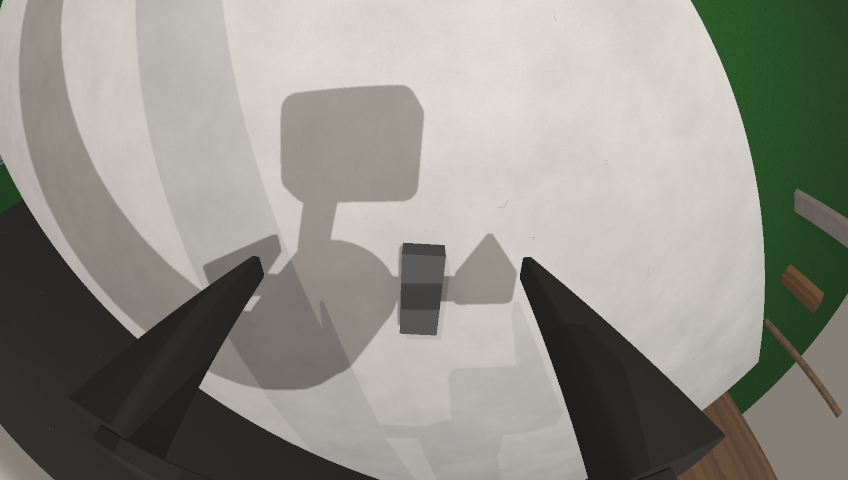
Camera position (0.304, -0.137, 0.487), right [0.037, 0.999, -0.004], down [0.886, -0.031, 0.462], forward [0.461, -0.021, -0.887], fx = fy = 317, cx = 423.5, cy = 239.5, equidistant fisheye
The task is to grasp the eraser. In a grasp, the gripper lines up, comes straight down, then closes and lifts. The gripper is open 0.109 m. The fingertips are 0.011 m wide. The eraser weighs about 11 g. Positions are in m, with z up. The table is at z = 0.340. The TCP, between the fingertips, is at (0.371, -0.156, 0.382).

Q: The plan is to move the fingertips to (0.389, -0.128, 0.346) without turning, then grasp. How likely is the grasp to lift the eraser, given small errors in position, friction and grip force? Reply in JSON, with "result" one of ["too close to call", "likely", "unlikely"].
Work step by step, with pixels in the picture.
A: Open fingertips: (346, 258) and (547, 257)
Their height above the table: 0.006 m
Way in: clear.
The fingers overlap it by 0.006 m from their tips.
Width at the pads: 0.024 m
Once gripped, the pads press on it about 10° from head-on.
Weight: about 11 g
Center of mass: (420, 292), 0.022 m horizontally from the middle of where it's gripped
The pads can hold that.
Answer: {"result": "likely"}

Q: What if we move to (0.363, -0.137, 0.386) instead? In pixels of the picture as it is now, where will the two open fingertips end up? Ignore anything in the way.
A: (292, 253) and (569, 253)

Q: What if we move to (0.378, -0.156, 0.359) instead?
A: (285, 253) and (506, 253)
